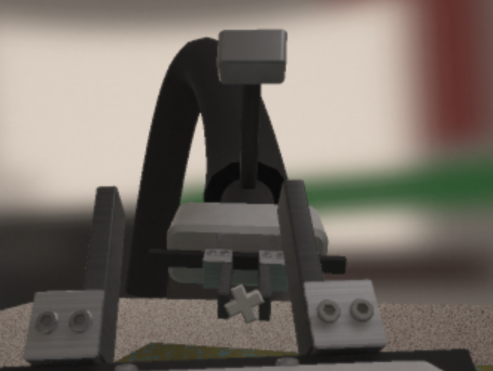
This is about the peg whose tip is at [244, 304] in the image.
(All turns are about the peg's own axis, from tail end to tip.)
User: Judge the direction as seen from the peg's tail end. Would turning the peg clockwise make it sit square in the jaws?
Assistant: no
